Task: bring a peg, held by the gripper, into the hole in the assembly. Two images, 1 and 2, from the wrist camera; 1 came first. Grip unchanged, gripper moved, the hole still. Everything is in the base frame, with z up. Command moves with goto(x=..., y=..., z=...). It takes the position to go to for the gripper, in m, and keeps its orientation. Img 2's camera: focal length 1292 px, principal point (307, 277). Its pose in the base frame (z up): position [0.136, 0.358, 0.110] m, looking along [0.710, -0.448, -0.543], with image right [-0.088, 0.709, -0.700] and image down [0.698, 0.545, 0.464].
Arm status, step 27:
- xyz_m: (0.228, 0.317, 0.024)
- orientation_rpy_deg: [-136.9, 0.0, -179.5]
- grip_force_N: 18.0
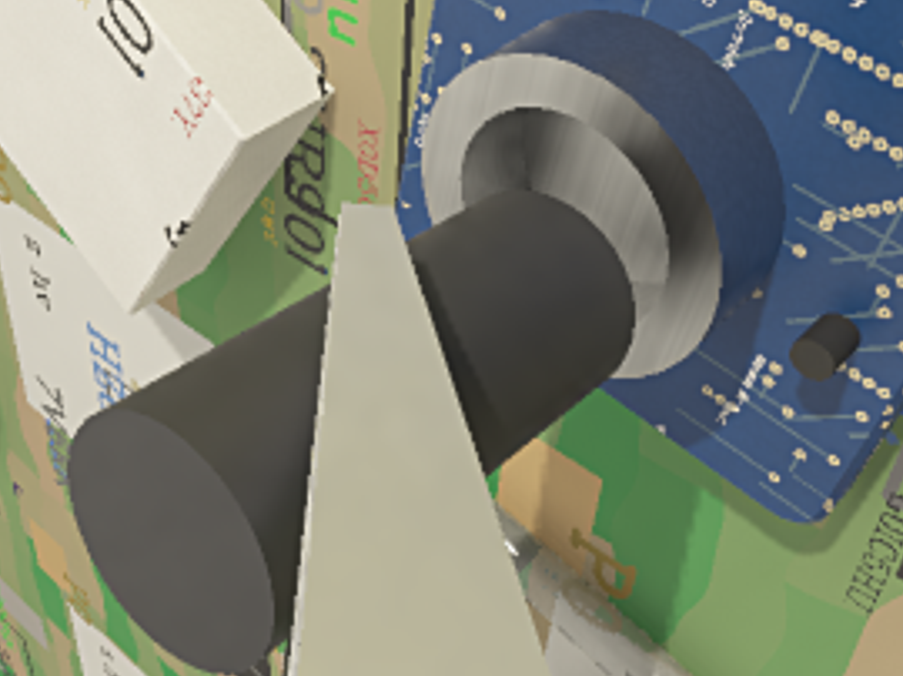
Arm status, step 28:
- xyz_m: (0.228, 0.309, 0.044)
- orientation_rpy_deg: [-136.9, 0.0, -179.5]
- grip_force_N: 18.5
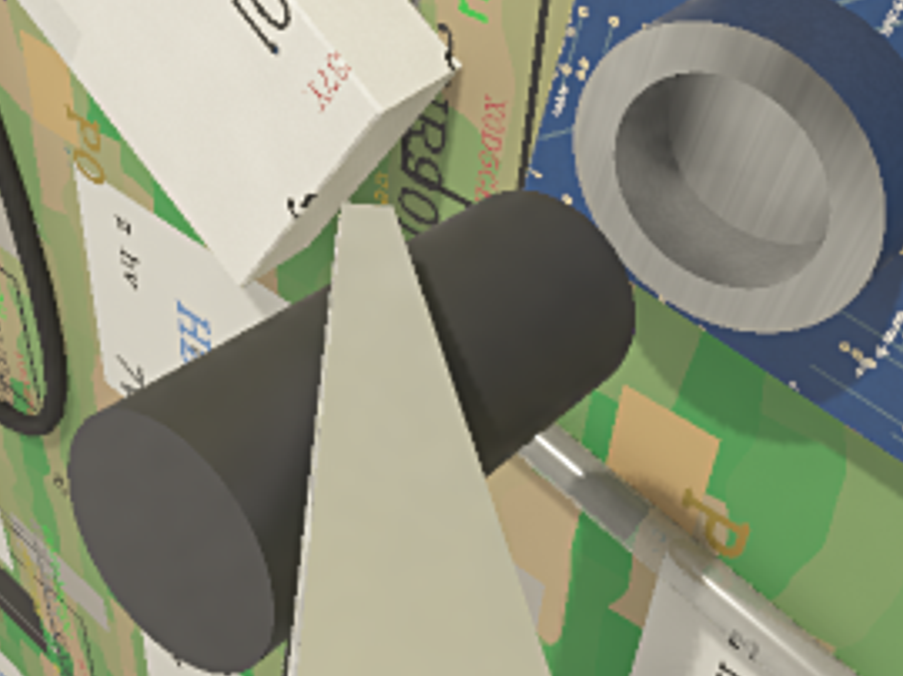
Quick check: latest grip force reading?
18.5 N

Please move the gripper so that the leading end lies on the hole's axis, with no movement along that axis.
goto(x=0.226, y=0.313, z=0.044)

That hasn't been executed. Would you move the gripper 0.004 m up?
goto(x=0.228, y=0.309, z=0.048)
